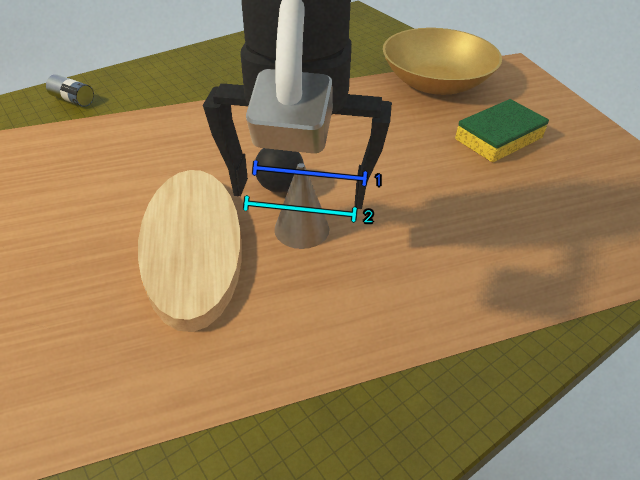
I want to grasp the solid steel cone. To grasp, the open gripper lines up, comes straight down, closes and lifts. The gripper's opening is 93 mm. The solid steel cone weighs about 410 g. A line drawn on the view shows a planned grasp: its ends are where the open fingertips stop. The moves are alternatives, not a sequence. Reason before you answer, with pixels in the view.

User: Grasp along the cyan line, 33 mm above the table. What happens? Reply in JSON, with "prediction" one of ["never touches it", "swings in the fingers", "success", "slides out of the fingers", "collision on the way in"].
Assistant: Open fingertips: (246, 203) and (354, 214)
Way in: clear.
The fingers overlap it by 38 mm from their tips.
Width at the pads: 28 mm
Once gripped, the pads press on it about 15° from head-on.
Weight: about 410 g
Center of mass: (301, 212), 5 mm horizontally from the middle of where it's gripped
The pads can hold that.
Answer: {"prediction": "success"}

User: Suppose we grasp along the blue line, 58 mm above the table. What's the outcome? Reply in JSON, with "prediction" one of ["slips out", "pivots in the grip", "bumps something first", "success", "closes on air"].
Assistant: Open fingertips: (255, 167) and (364, 178)
Way in: clear.
The fingers overlap it by 13 mm from their tips.
Width at the pads: 13 mm
Once gripped, the pads press on it about 15° from head-on.
Weight: about 410 g
Center of mass: (301, 212), 1 mm horizontally from the middle of where it's gripped
The pads can hold that.
Answer: {"prediction": "success"}
